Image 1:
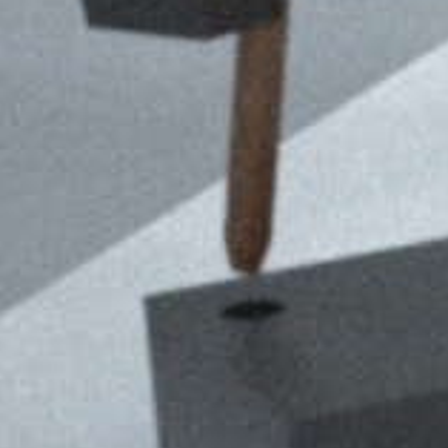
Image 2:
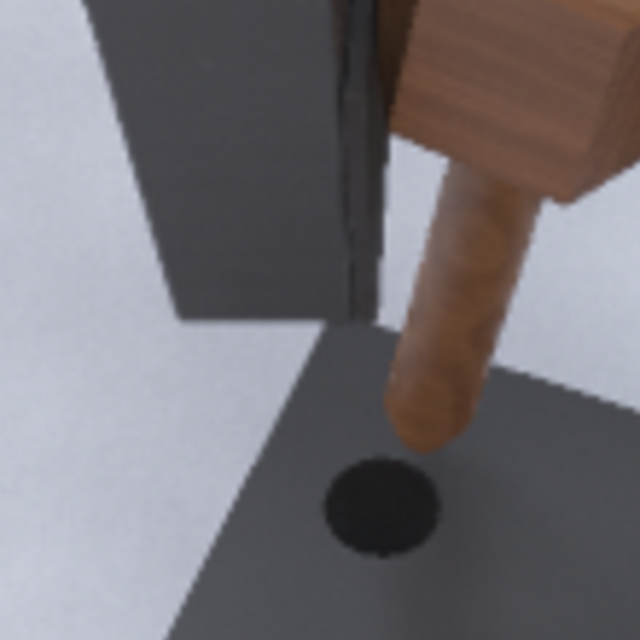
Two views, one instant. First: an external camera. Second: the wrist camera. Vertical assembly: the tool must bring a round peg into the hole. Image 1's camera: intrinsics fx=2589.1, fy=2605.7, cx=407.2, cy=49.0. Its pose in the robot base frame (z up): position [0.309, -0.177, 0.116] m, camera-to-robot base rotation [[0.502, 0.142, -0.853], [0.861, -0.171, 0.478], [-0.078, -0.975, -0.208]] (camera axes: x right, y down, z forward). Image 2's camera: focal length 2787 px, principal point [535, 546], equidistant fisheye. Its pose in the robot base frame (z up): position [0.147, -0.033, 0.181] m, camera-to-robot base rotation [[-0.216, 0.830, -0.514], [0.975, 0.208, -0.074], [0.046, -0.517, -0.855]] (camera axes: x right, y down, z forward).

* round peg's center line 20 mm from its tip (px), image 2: [469, 270]
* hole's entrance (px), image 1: [252, 310]
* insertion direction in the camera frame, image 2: [-0.05, 0.52, 0.85]
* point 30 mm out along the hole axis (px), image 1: [228, 50]
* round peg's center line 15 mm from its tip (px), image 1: [254, 142]
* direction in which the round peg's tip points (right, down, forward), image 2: [-0.17, 0.42, 0.89]

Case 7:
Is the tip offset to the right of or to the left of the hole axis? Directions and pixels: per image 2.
right
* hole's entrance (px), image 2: [382, 506]
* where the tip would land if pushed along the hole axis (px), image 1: [247, 298]

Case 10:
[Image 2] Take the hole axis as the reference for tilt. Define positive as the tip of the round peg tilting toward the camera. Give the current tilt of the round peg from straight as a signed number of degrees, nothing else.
-6

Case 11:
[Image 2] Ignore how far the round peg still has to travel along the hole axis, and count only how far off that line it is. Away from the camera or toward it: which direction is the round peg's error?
Away from the camera.

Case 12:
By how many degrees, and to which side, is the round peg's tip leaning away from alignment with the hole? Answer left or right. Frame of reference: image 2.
7 degrees, left

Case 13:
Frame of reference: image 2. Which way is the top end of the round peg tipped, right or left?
It's tipped right.
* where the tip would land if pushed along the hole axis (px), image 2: [422, 456]
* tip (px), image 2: [422, 427]
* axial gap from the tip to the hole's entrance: 3 mm
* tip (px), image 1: [245, 270]
